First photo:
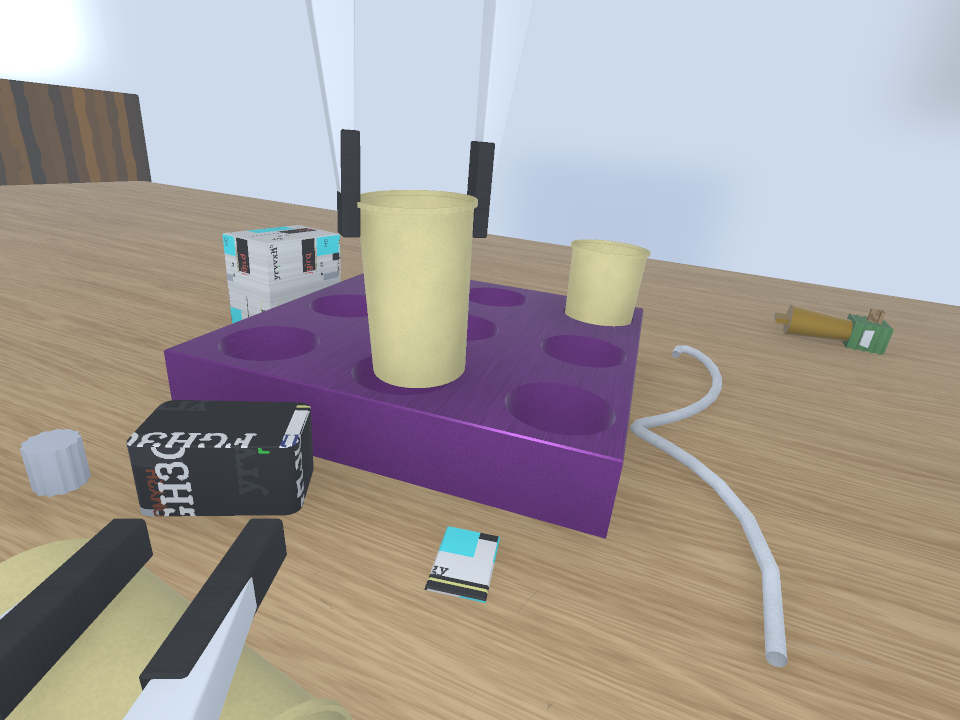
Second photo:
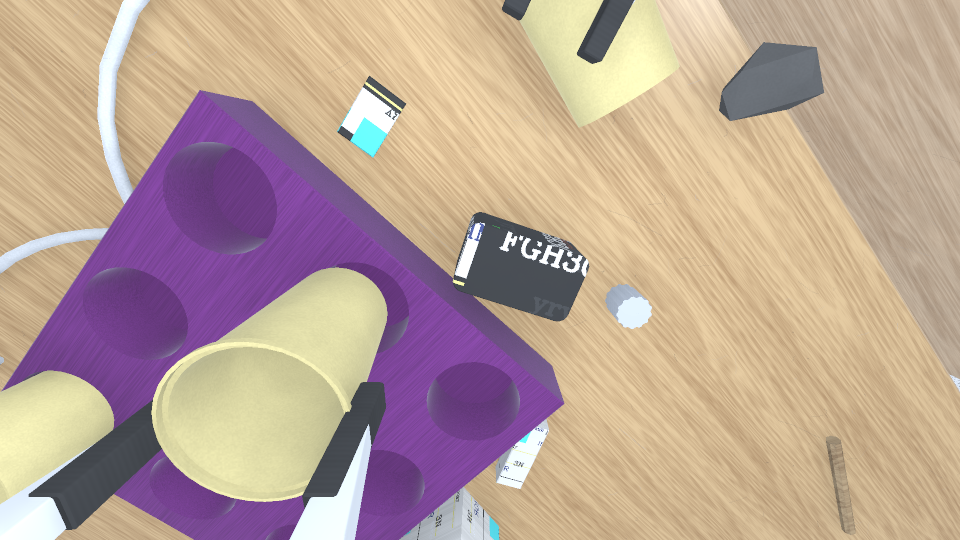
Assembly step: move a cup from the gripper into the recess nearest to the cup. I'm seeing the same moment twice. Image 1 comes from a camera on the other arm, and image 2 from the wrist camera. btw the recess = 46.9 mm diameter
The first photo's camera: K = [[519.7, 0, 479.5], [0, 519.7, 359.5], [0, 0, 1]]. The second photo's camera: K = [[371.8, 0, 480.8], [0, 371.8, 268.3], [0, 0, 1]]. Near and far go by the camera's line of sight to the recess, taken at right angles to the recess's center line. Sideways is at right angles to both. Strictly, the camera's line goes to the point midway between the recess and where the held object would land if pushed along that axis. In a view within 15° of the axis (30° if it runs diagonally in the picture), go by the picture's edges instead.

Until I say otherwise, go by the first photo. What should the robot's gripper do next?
Swing the cup's tail end 3° right and 2° away from the camera, pivoting on its tip. Shift the cup 7.2 mm left and 2.2 mm toward the camera. Then guide it straight in.
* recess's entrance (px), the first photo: [403, 371]
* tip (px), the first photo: [419, 366]
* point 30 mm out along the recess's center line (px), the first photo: [405, 309]
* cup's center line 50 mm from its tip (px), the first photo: [417, 260]
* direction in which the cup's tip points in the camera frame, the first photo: [-0.03, 0.90, 0.43]
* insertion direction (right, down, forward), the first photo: [-0.08, 0.92, 0.39]
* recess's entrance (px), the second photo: [358, 310]
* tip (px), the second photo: [340, 312]
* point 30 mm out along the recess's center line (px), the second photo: [333, 343]
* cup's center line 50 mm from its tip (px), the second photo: [295, 373]
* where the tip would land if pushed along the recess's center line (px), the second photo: [341, 310]
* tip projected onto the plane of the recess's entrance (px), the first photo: [419, 370]
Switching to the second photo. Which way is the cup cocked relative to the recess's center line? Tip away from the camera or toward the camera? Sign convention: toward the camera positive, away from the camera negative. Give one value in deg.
-3
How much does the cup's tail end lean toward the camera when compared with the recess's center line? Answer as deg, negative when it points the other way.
3
